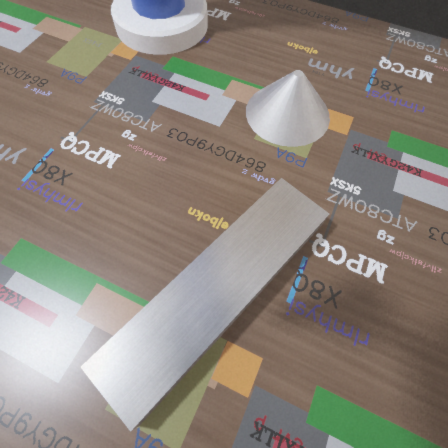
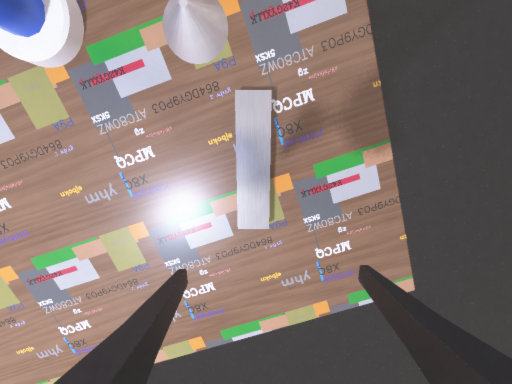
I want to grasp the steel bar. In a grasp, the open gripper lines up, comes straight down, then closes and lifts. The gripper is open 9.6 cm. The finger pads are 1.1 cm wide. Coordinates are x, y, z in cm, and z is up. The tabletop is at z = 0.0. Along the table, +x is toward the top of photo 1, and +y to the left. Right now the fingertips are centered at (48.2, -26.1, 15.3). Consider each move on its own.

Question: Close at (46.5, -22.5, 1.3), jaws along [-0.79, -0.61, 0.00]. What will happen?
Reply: It slips out as the fingers close.

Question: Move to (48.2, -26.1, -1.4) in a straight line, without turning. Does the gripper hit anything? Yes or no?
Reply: Yes

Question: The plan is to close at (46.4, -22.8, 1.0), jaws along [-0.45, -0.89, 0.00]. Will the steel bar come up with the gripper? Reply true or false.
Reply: false

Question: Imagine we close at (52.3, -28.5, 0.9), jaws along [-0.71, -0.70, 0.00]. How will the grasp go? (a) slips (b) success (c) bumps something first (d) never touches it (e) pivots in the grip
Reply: b

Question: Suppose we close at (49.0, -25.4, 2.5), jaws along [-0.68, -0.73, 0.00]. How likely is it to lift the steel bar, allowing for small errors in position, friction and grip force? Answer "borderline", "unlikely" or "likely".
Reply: unlikely

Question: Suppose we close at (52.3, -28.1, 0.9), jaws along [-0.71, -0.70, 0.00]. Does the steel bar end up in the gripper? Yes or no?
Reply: Yes

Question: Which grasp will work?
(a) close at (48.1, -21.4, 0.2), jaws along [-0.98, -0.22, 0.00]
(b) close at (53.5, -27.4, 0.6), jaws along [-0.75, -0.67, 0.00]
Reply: (b)

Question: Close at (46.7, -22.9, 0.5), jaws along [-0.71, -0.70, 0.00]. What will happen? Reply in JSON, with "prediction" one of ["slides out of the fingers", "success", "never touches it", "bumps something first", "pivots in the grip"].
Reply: {"prediction": "pivots in the grip"}

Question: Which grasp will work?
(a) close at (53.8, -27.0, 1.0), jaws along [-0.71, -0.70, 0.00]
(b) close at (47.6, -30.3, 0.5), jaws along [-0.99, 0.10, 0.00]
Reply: (a)

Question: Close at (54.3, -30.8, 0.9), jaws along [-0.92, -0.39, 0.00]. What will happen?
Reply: It swings in the fingers, since they grip too far from its center of mass.

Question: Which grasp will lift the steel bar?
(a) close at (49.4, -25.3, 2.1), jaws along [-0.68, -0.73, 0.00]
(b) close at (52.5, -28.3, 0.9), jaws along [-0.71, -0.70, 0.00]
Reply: (b)
